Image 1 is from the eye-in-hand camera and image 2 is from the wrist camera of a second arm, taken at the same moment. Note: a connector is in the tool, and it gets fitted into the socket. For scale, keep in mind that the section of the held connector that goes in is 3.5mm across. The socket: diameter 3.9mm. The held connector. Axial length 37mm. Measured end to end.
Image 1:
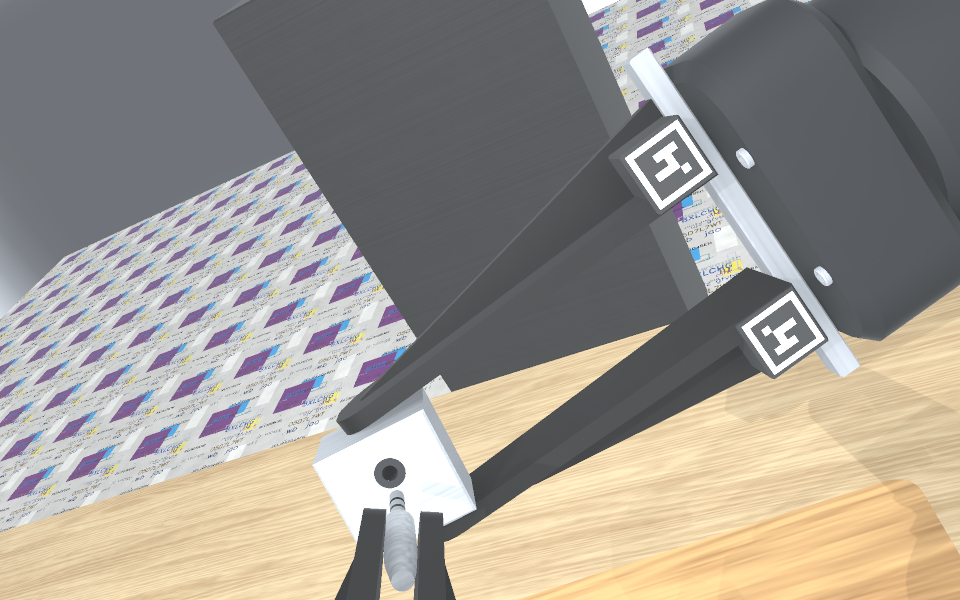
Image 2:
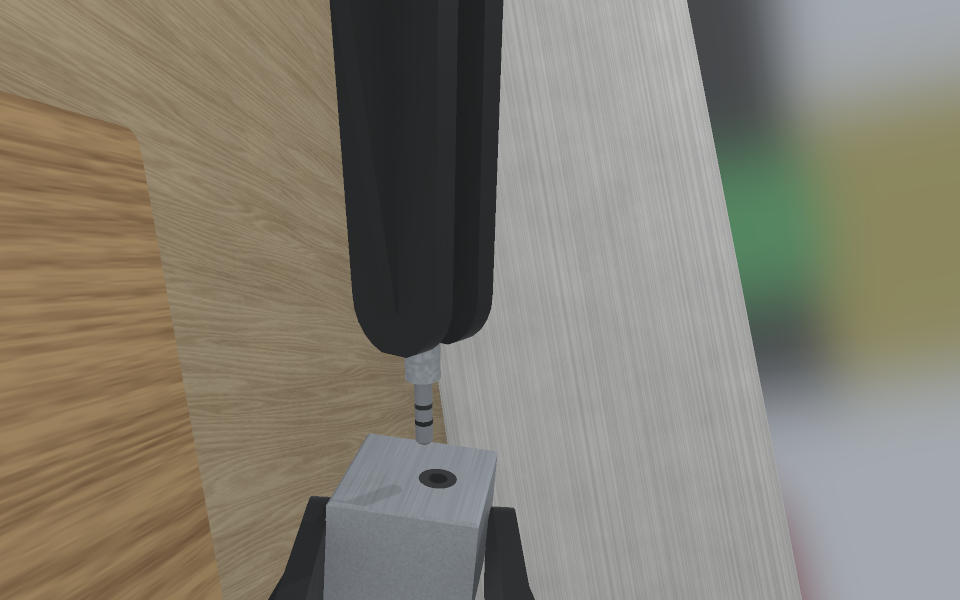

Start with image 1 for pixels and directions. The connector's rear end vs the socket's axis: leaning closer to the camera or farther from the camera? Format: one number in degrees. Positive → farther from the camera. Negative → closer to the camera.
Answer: 3.6
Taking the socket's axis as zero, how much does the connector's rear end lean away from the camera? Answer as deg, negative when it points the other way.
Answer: 3.6
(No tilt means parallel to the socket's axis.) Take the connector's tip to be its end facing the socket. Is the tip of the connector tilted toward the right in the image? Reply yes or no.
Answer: no
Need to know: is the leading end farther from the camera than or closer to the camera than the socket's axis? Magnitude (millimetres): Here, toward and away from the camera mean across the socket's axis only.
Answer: 2.5 mm farther
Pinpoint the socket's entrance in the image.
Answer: x=389, y=473
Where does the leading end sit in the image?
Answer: x=396, y=495
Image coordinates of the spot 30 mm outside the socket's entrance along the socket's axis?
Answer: x=385, y=524
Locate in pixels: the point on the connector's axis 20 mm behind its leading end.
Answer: x=399, y=537
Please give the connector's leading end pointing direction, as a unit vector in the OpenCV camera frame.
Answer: [-0.13, -0.22, 0.97]
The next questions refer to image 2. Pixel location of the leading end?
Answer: x=424, y=441
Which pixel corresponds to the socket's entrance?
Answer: x=437, y=478
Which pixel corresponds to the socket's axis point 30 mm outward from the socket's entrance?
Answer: x=448, y=340
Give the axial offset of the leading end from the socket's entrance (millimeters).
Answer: 8.0
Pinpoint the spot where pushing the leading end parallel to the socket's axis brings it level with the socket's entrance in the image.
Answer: x=421, y=477
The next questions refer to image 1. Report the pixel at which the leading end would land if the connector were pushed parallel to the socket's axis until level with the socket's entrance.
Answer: x=397, y=483
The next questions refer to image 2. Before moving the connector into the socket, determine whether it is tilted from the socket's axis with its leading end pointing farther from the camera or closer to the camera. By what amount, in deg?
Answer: 0.2 degrees farther
